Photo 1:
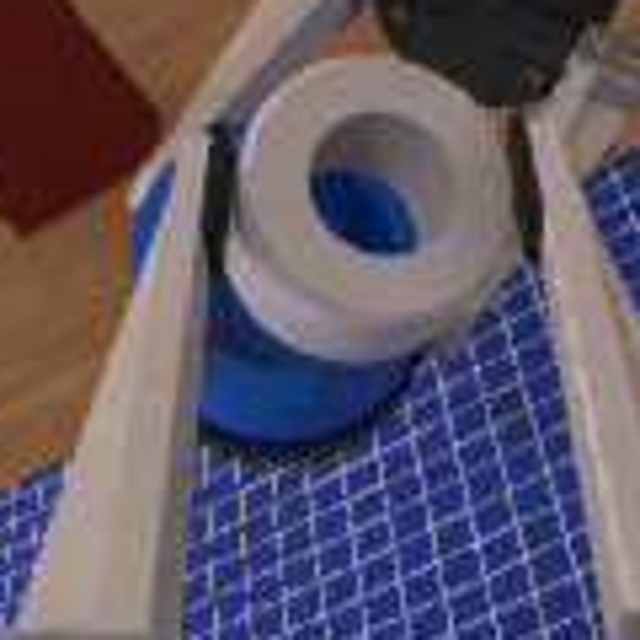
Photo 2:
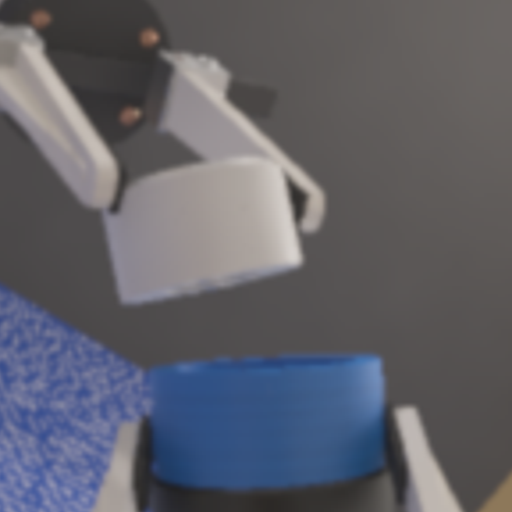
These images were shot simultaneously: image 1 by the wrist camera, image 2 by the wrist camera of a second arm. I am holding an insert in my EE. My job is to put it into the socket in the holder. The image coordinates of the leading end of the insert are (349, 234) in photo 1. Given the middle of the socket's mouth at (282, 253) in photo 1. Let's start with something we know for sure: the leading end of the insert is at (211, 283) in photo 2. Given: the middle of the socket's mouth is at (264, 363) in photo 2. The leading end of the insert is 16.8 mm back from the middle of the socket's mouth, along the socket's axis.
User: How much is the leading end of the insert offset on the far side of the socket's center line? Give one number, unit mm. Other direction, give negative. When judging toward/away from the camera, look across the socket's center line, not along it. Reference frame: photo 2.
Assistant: -0.3
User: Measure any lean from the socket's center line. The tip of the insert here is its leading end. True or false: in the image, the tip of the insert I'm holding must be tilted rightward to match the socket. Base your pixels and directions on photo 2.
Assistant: False
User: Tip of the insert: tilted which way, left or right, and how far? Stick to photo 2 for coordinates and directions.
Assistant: 9° to the right
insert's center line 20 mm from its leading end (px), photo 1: (381, 186)
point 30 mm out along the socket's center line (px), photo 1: (288, 165)
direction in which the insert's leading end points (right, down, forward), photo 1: [-0.26, 0.42, 0.87]
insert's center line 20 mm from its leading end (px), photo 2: (191, 188)
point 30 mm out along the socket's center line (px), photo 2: (258, 216)
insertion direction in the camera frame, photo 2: [0.04, 1.00, 0.07]
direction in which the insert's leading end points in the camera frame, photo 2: [0.21, 0.98, 0.06]
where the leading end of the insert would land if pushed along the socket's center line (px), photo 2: (215, 365)
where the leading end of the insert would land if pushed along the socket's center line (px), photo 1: (342, 279)
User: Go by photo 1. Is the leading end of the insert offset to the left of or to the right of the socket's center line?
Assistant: right
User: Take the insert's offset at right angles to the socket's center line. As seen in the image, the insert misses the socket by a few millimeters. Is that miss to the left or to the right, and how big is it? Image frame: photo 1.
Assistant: To the right, 9.6 mm
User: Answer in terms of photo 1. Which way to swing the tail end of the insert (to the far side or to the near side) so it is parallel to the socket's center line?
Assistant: far side
